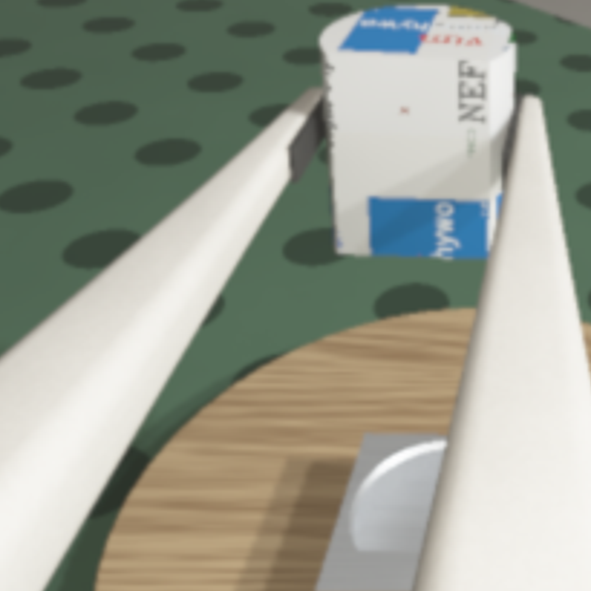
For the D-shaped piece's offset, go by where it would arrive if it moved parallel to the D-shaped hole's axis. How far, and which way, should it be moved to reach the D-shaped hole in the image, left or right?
3.8 mm right
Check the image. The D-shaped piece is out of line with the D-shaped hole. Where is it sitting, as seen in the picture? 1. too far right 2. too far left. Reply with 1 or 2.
2
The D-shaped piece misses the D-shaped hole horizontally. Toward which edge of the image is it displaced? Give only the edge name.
left
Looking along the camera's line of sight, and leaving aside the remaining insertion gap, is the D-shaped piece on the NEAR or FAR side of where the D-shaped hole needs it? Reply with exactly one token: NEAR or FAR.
FAR
